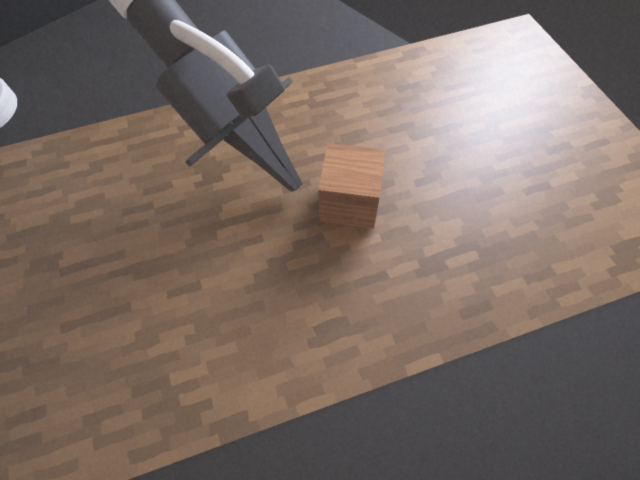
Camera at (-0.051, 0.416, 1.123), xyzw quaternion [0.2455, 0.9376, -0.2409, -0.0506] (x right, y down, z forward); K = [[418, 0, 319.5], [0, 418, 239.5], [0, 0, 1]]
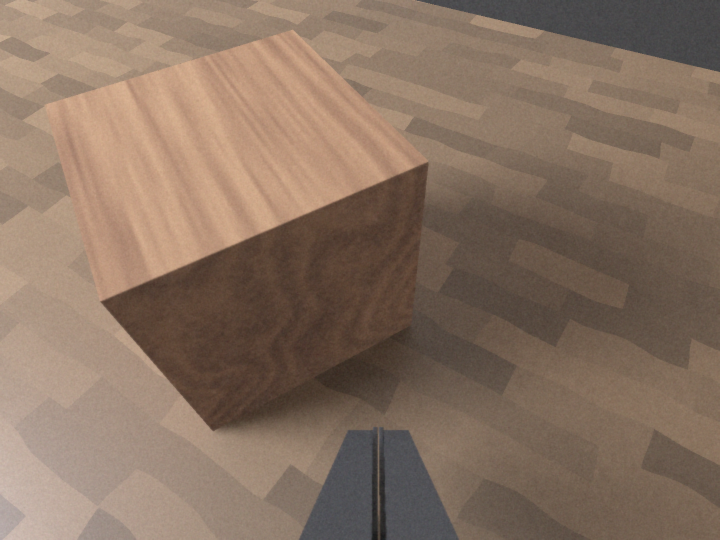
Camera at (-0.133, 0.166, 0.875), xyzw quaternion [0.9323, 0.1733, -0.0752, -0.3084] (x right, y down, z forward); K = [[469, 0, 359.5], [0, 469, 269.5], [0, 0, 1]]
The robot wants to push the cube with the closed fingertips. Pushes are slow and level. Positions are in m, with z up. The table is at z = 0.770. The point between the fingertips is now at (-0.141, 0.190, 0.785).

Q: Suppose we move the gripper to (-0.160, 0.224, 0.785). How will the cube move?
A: It slides, and turns counterclockwise by about 15° (seen from above).

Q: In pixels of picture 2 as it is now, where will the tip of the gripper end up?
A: (353, 283)

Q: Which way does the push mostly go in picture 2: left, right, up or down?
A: up

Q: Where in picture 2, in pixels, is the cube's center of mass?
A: (252, 229)

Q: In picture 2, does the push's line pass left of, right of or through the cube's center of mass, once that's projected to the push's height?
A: Right of it
